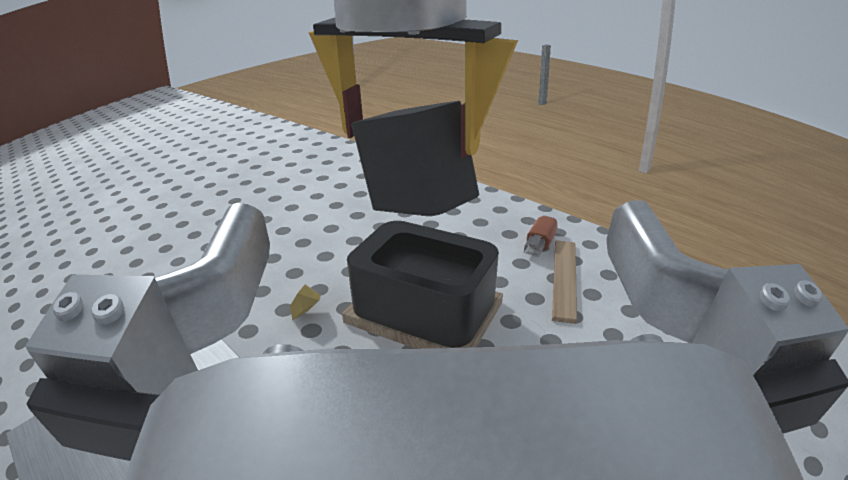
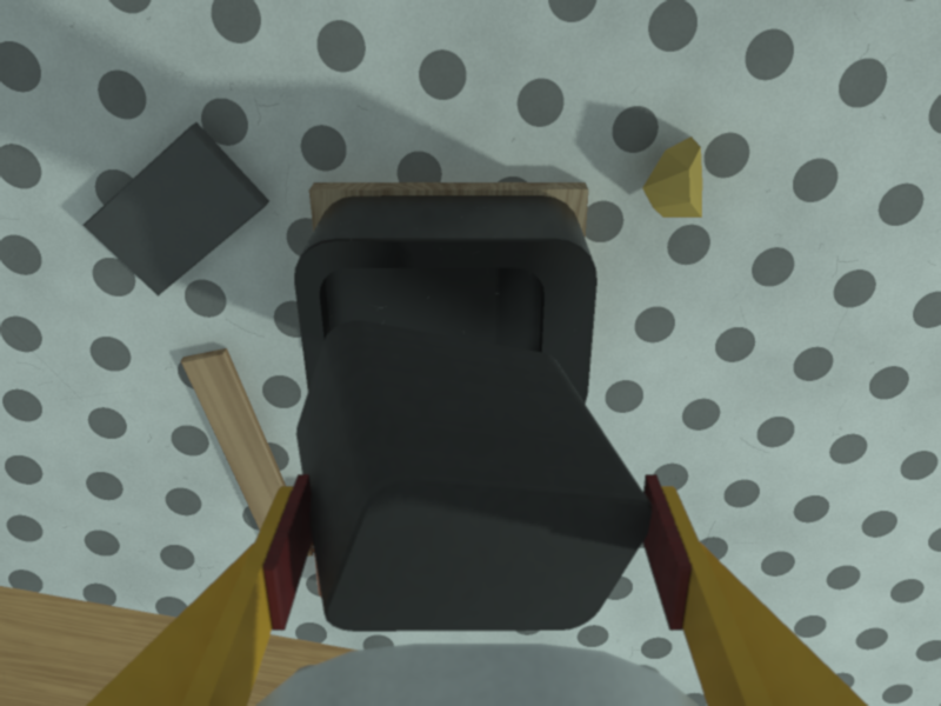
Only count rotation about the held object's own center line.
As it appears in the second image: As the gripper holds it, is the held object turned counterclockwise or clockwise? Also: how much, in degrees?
Clockwise, 21.6°
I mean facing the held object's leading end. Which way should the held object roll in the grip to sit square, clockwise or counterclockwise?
Clockwise
